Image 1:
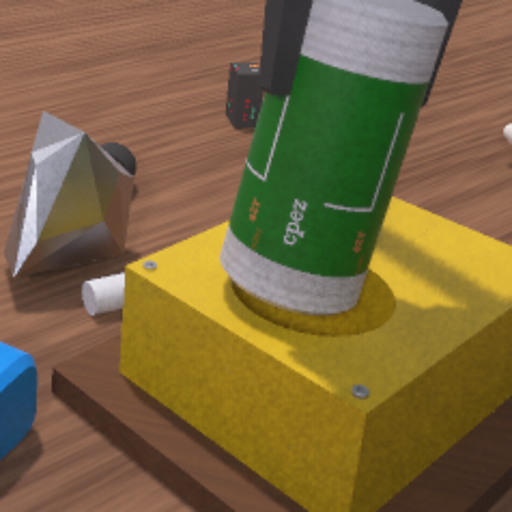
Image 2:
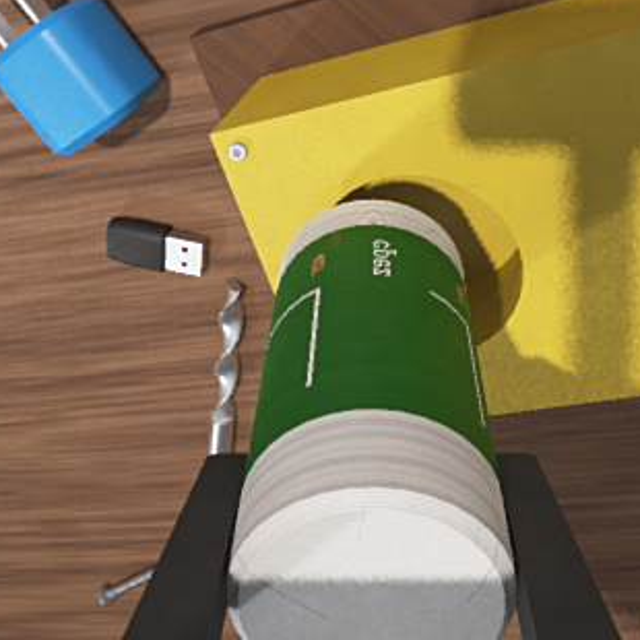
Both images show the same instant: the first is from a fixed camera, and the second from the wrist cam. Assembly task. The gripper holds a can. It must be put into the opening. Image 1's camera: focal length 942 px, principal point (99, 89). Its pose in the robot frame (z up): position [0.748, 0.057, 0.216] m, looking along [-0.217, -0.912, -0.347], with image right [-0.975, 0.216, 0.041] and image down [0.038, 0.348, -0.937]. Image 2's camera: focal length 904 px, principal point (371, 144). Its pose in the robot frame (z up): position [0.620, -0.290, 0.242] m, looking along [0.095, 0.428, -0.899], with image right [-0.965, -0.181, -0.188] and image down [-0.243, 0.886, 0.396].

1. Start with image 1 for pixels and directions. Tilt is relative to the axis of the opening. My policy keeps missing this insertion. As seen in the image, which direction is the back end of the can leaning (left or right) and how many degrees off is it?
Right, 9 degrees
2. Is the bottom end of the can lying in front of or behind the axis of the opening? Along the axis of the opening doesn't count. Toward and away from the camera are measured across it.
in front
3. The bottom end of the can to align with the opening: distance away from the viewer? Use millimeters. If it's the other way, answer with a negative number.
6.2
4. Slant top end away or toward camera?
toward
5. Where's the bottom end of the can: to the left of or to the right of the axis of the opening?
left
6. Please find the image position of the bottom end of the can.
(286, 281)
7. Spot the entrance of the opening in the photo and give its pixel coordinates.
(311, 288)
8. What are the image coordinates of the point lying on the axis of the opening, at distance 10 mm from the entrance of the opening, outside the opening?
(315, 260)
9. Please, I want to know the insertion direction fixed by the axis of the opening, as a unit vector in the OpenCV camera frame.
[-0.04, 0.94, 0.35]
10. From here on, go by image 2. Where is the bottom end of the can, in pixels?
(371, 276)
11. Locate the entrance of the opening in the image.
(416, 270)
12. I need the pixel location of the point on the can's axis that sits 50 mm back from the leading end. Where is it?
(371, 422)
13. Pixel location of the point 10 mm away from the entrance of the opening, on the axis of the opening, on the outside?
(410, 293)
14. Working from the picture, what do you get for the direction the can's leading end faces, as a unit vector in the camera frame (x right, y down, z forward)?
[0.00, -0.41, 0.91]
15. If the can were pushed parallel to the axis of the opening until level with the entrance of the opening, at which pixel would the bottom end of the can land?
(375, 266)
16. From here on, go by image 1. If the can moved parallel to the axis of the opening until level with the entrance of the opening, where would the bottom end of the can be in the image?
(284, 294)
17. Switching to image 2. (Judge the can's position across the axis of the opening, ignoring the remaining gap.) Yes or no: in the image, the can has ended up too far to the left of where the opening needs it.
Yes
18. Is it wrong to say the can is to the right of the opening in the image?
Yes
